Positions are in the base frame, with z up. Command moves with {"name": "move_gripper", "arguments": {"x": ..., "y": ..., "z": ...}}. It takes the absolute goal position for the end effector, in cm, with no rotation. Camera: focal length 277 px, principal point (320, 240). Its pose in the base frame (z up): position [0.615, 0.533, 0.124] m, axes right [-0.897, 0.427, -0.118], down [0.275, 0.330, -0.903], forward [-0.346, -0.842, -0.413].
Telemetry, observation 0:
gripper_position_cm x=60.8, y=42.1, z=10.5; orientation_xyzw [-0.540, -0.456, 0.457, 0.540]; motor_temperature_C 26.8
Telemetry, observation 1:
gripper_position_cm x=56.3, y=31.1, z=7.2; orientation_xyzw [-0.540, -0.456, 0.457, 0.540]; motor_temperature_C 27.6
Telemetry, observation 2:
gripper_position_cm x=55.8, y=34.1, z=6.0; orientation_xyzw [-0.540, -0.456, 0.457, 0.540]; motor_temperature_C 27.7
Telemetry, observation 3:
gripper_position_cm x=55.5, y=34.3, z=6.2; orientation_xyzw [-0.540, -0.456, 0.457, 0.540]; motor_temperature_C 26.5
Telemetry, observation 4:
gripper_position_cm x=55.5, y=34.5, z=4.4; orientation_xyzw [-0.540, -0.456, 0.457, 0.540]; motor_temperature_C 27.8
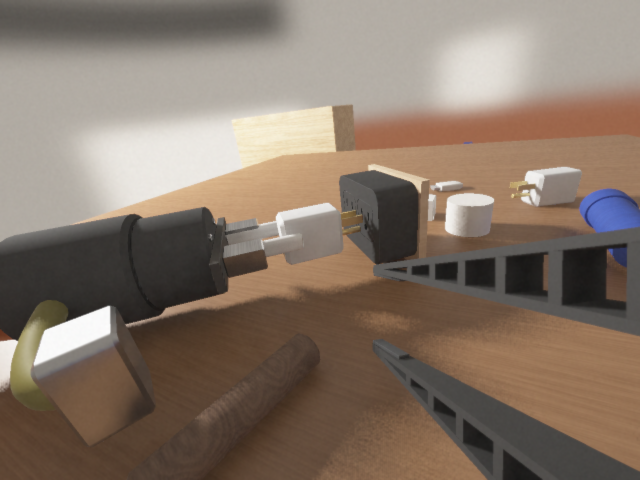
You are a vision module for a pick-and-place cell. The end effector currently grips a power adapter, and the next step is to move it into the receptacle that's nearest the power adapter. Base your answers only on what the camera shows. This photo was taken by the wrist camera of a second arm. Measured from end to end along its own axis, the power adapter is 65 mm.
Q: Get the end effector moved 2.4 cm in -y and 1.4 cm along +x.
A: {"name": "move_gripper", "arguments": {"x": 56.9, "y": 32.1, "z": 4.4}}

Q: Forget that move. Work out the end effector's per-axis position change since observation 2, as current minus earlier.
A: x=-0.3, y=0.4, z=-1.6

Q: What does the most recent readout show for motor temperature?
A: 27.8 C
